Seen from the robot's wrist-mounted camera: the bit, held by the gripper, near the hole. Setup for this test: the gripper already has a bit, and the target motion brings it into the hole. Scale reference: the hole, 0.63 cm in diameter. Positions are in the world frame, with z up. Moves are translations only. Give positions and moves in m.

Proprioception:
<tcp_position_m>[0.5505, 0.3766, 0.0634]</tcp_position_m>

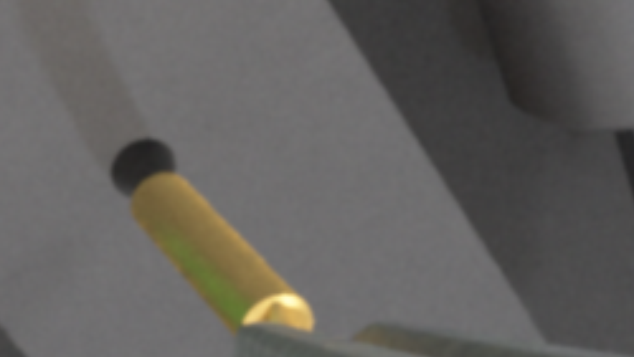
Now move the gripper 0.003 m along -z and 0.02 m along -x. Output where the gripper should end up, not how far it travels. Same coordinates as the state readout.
[0.5305, 0.3766, 0.0604]
